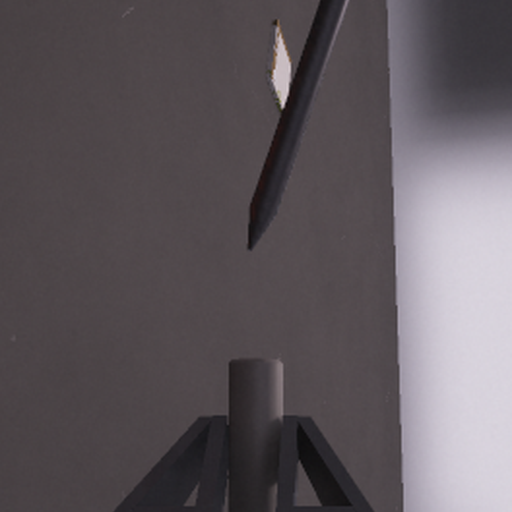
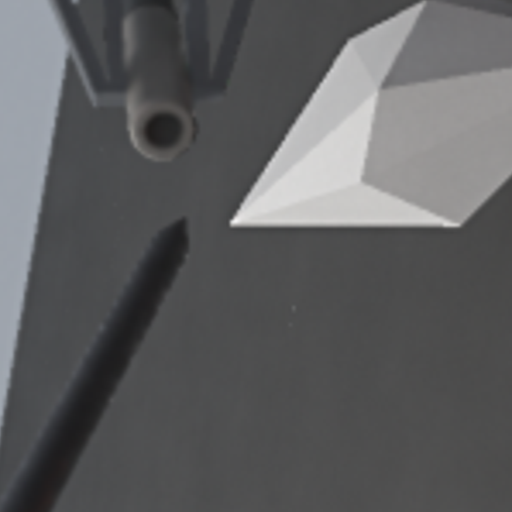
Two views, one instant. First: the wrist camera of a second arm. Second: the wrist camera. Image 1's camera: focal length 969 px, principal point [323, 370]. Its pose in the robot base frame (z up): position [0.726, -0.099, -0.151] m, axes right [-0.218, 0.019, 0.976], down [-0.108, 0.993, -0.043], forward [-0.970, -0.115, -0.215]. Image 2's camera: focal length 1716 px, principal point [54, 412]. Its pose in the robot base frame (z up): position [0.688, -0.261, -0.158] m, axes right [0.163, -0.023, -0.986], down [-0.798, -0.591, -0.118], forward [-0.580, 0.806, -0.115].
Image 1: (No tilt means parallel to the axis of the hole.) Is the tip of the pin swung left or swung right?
It's swung left.

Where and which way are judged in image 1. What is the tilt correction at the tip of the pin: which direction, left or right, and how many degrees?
Right, 18°

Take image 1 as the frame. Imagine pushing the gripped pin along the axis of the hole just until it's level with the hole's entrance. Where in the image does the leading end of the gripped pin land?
[249, 361]

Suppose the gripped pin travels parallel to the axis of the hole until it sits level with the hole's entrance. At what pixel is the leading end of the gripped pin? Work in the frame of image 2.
[175, 156]

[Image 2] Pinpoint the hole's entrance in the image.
[163, 130]

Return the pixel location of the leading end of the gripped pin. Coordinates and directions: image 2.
[184, 219]

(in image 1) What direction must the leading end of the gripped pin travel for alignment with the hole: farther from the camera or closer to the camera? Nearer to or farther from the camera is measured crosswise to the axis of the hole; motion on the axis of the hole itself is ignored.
closer

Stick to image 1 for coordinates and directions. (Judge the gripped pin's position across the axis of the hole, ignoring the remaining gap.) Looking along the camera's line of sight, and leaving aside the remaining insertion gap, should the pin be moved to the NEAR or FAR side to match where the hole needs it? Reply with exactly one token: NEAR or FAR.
NEAR

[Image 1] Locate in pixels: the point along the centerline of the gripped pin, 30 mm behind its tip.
[326, 25]

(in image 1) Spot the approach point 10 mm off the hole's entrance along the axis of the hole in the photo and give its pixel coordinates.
[256, 276]

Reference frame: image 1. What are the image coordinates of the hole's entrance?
[256, 359]

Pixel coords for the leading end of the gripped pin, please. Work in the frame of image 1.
[249, 250]

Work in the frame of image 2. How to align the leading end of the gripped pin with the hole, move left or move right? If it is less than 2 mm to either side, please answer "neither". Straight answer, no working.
neither
